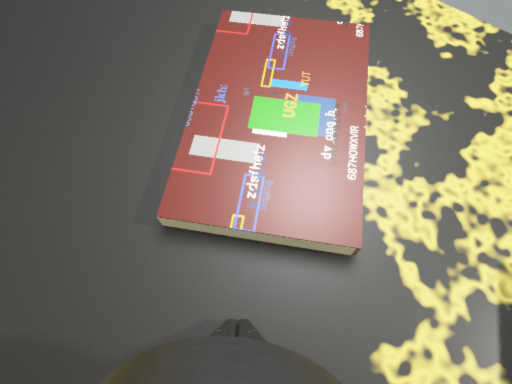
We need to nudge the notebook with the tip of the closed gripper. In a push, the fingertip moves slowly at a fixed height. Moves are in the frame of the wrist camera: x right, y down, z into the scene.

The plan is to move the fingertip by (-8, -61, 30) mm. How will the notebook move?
It slides, and turns clockwise by about 5° (seen from above).

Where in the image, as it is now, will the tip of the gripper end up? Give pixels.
(224, 183)

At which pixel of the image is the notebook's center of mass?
(278, 113)

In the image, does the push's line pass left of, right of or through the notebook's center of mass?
Left of it
